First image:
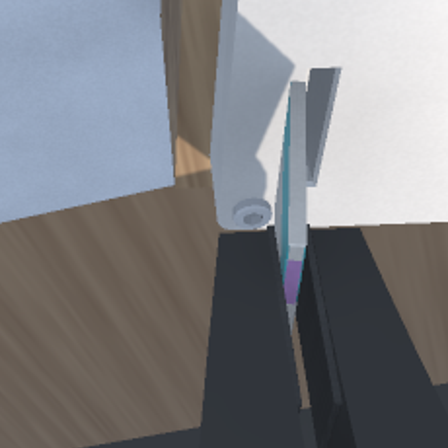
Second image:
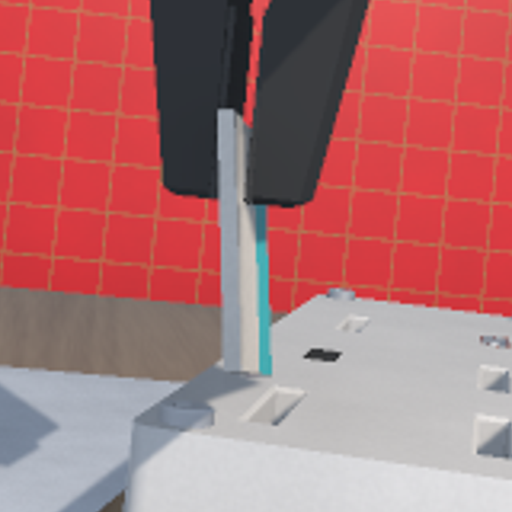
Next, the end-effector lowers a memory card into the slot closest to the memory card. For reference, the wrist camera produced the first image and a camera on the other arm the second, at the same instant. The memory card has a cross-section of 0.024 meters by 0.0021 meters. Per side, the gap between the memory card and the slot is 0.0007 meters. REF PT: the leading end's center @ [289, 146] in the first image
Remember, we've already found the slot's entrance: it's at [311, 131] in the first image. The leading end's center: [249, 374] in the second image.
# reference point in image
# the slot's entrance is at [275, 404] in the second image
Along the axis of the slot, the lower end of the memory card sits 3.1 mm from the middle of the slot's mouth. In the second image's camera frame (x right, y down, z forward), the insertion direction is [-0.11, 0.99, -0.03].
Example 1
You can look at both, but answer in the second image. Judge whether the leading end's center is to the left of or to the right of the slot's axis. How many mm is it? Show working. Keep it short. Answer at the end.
Leading end at [249, 374], slot at [275, 404]
Gap along the axis ≈ 3.1 mm
Pushed straight in, it lands at [246, 399]
Its miss has a component of 29.4 px to the left
Scale that way ≈ 7.94 px/mm
Offset = 29.4 / 7.94 = 3.7 mm
Final answer: left, 3.7 mm
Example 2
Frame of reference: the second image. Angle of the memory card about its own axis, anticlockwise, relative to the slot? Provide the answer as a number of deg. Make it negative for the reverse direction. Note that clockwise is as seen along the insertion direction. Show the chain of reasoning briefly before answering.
Across its leading end, its midline runs from [241, 375] to [257, 374]
Matched to the slot, that would run from [241, 375] to [257, 374]
So it's rolled about 0°
Final answer: 0
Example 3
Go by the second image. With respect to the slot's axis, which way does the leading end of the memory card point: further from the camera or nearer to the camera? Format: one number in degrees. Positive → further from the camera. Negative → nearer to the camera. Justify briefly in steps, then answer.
If it were straight, the memory card would be seen about 81° from end-on
It's seen about 91° from end-on
Its back end leans 91 - 81 = 10° further from the camera, so its leading end points nearer to the camera
Final answer: -10
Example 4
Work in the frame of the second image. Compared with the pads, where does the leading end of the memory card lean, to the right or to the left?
right
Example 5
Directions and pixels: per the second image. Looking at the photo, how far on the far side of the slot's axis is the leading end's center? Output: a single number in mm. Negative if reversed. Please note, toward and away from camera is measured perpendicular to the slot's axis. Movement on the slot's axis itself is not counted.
1.1
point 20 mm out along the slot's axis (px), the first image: [333, 241]
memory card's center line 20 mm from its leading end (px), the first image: [287, 243]
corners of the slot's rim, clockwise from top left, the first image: [311, 71], [336, 70], [312, 184], [290, 185]
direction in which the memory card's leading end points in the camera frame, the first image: [0.13, -0.68, 0.72]
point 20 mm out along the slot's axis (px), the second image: [292, 245]
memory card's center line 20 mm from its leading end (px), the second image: [244, 217]
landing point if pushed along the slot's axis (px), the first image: [286, 130]
